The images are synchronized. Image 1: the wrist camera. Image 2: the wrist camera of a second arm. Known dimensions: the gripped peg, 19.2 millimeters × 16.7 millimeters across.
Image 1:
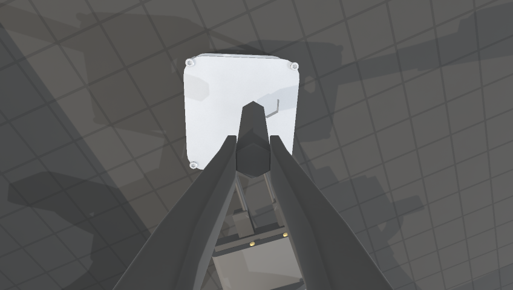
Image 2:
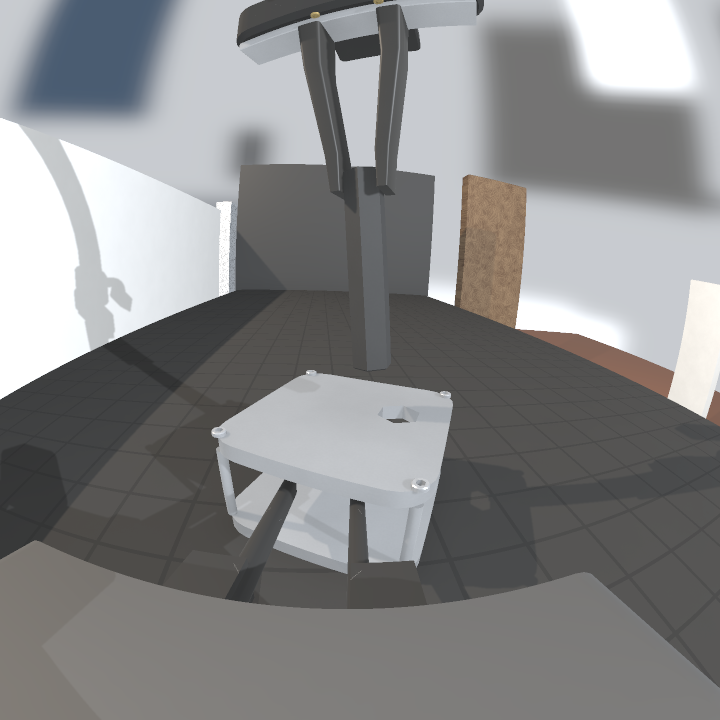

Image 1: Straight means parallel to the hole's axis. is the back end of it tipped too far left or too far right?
left
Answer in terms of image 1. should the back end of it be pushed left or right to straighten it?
right
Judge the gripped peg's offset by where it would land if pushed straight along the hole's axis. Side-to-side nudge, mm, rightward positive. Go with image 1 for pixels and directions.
15.3 mm
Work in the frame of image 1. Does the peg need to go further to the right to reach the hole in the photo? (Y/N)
Y
